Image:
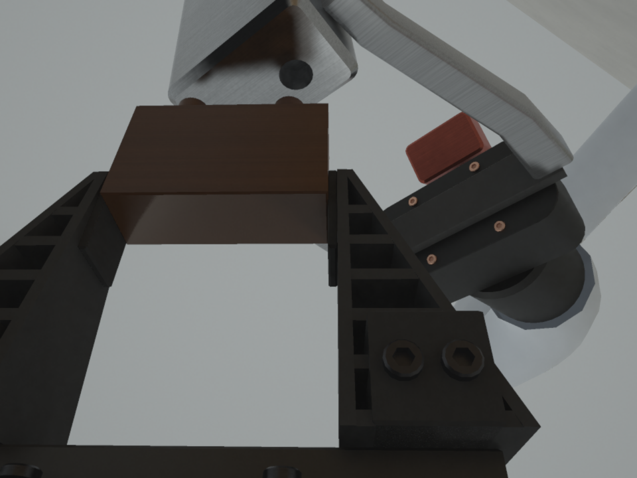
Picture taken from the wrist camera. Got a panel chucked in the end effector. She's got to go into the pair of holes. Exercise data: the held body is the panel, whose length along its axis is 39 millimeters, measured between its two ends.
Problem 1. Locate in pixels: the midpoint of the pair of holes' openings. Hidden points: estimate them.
(261, 100)
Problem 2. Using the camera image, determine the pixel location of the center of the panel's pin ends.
(241, 108)
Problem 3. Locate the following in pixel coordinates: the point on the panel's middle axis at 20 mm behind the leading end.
(231, 160)
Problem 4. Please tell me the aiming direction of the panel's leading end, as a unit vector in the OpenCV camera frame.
[0.02, -0.77, 0.63]
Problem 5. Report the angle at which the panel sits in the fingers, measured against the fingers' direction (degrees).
0.0
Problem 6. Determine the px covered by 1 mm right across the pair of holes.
3.6
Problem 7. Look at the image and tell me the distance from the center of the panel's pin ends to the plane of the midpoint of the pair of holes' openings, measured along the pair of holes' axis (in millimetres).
10
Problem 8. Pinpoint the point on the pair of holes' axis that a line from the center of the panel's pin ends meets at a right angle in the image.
(261, 122)
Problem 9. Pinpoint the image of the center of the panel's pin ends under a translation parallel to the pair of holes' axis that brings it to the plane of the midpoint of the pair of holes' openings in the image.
(242, 86)
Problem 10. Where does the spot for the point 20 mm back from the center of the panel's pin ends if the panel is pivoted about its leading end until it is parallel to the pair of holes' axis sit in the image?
(240, 162)
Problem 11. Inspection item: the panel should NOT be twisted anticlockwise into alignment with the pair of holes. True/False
False
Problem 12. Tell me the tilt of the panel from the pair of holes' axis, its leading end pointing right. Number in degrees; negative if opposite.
5.7
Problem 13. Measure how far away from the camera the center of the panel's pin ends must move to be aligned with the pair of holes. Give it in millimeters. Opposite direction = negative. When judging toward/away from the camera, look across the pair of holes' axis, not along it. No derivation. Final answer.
4
